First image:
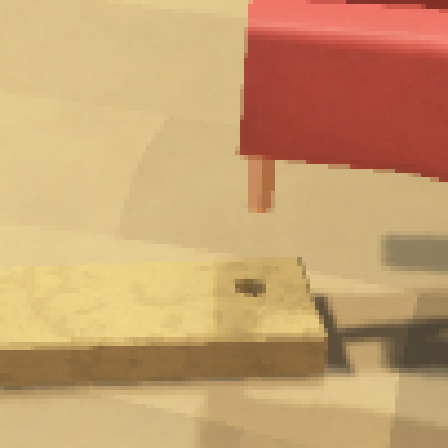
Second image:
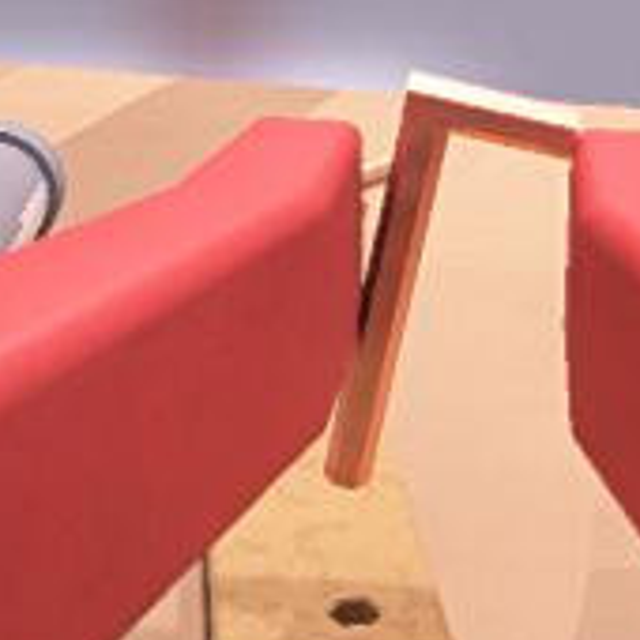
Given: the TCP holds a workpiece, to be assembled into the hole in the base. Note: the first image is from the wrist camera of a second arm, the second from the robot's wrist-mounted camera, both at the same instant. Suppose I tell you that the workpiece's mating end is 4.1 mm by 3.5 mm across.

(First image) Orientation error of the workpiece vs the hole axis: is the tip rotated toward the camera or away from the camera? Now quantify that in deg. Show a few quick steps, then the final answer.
If it were straight, the workpiece would be seen about 60° from end-on
It's seen about 71° from end-on
Its tail end leans 71 - 60 = 11° away from the camera, so its tip points toward the camera
Final answer: 11° toward

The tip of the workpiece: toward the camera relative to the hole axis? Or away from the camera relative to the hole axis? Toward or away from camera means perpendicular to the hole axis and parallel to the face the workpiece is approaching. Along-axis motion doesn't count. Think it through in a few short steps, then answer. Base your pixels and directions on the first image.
The first image: tip at [260, 208], hole at [251, 286]
The second image: tip at [345, 481], hole at [355, 611]
Let g be the gap along the axis, d the offset away from the first image's camera, and s the offset to the right in the first image
s ≈ 0.1 mm
In the first image it looks 10.7 mm out along the axis: 0.84 g + 0.54 d = 10.7
In the second image it looks -0.7 mm across the axis (right is positive): 0.99 d - 0.12 s = -0.7
Solving: g = 13.2 mm, d = -0.7 mm
Final answer: toward

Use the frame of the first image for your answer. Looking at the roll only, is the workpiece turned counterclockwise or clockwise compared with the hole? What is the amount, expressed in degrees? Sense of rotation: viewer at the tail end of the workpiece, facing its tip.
Unclear from this view: somewhere between 28° clockwise and 9° counterclockwise. A closer look or another angle would help.
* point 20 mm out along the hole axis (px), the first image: [264, 161]
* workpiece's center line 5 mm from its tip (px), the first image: [261, 173]
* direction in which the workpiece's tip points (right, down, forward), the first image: [0.01, 0.88, 0.47]
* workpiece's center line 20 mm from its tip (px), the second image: [394, 262]
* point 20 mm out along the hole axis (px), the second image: [352, 407]
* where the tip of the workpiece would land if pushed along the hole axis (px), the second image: [347, 611]
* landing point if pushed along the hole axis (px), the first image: [252, 288]
